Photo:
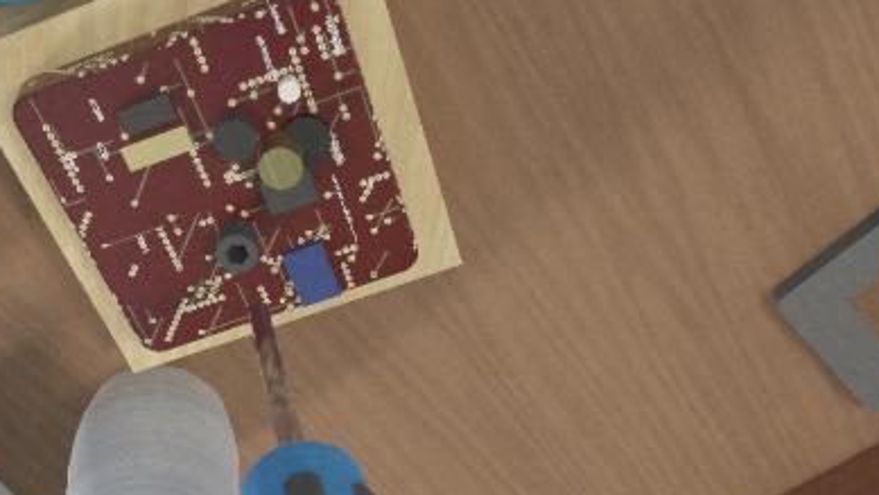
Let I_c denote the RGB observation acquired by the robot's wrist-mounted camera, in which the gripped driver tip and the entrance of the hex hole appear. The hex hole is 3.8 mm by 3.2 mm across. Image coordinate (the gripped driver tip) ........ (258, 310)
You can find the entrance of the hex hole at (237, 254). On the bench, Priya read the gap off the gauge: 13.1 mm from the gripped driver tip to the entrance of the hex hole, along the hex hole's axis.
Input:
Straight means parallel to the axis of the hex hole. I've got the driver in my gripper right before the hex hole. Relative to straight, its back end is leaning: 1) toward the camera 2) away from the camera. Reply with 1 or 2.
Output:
1

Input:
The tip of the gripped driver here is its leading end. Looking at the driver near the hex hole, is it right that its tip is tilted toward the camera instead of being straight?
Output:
No

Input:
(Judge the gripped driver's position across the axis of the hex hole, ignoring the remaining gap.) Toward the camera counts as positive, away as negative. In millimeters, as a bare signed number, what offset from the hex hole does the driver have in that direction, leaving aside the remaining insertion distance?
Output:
-1.7

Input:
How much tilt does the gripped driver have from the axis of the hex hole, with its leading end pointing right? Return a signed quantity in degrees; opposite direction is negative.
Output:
-5

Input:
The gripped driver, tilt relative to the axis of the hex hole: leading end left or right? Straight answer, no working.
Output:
Left

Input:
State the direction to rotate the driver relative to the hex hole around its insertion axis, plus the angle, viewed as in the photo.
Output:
counterclockwise, 18°
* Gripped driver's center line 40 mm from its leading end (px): (293, 455)
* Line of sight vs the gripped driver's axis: 25°
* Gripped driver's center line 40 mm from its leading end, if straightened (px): (263, 493)
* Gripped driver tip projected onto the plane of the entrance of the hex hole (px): (256, 264)
